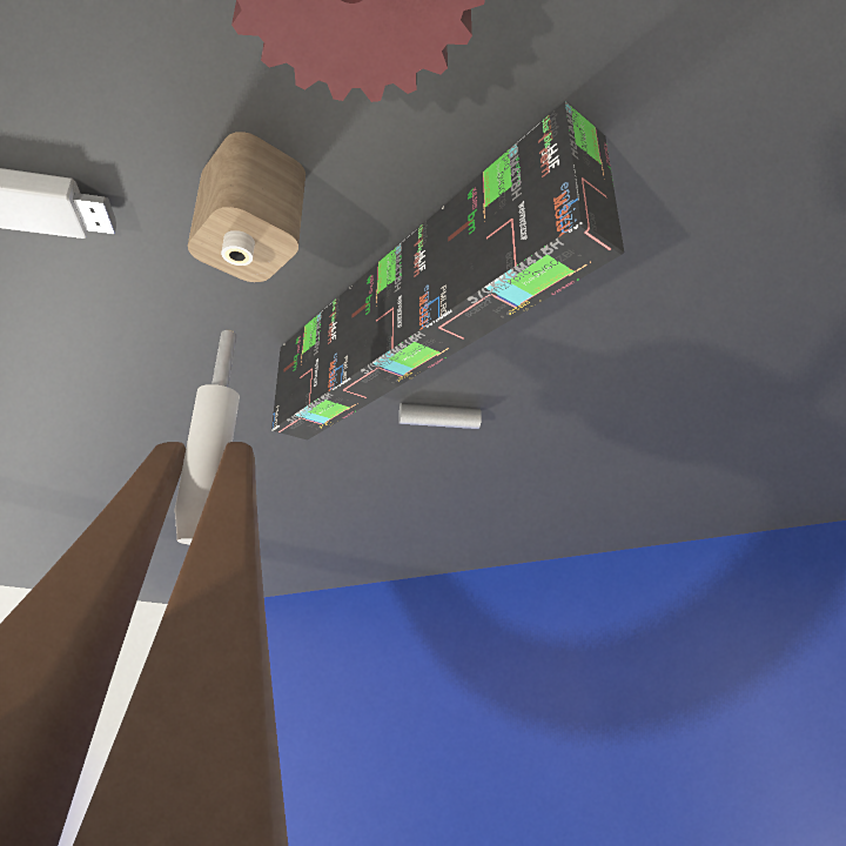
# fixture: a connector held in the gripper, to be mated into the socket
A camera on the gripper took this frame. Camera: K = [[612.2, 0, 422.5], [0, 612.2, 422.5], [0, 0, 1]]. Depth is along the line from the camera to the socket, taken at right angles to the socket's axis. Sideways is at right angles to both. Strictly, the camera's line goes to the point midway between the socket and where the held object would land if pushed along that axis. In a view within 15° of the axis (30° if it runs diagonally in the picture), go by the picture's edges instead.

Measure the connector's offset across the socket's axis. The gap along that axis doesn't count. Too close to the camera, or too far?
Too close.
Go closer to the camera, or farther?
Farther.
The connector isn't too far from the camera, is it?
No, it isn't.
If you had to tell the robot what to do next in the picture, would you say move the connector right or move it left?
I'd say move it left.
